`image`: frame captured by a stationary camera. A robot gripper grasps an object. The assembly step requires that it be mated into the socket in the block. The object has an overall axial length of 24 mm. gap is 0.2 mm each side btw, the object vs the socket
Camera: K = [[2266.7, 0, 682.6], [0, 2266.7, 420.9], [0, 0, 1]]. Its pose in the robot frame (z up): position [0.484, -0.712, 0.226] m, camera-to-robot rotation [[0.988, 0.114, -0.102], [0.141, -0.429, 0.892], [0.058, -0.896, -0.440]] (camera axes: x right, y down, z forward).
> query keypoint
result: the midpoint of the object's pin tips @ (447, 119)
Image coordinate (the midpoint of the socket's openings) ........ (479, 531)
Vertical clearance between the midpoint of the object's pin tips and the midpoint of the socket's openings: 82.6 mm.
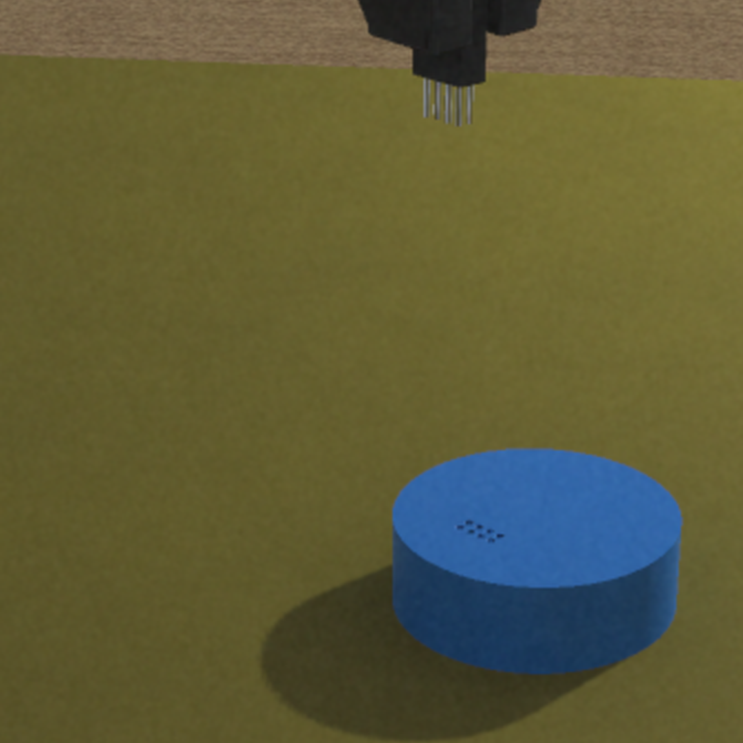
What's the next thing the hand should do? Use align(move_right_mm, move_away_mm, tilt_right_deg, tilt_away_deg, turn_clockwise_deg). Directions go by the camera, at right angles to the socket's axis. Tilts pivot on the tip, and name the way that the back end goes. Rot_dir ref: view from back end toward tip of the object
align(6.9, 5.8, -1, -4, -3)
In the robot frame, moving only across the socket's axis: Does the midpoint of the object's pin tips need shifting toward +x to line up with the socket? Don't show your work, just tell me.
Yes
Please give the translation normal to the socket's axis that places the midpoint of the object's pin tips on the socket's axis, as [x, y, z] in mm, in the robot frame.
[5.4, 7.1, 0.0]
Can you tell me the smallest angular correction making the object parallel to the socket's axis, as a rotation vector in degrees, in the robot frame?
[4, 0, 0]
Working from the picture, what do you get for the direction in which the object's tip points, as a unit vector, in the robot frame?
[0.00, -0.06, -1.00]
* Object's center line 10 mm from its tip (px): (449, 61)
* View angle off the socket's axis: 61°
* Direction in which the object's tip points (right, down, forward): [-0.06, 0.92, 0.38]
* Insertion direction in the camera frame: [-0.06, 0.90, 0.44]
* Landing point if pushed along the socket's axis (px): (442, 546)
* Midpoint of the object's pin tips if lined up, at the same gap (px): (488, 110)
